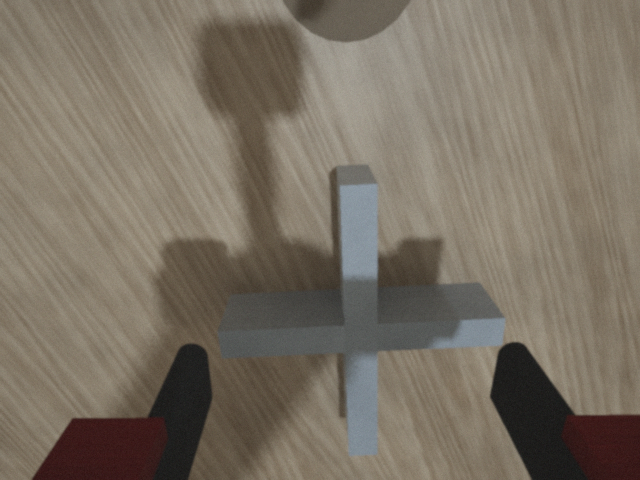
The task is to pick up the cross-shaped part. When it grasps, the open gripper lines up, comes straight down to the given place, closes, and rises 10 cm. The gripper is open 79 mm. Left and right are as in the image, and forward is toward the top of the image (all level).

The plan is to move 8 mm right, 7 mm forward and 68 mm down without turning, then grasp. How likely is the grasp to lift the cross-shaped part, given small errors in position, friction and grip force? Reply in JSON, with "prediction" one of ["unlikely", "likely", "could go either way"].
{"prediction": "unlikely"}

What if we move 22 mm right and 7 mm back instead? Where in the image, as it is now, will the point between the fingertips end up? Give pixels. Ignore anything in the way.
(427, 391)

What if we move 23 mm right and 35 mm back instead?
(423, 464)

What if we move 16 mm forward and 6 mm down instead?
(352, 313)

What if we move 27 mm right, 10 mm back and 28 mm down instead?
(422, 342)

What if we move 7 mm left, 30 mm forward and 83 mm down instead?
(322, 188)

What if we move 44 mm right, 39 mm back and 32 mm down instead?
(458, 399)

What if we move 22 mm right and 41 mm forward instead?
(444, 235)

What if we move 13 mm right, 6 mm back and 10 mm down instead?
(391, 365)
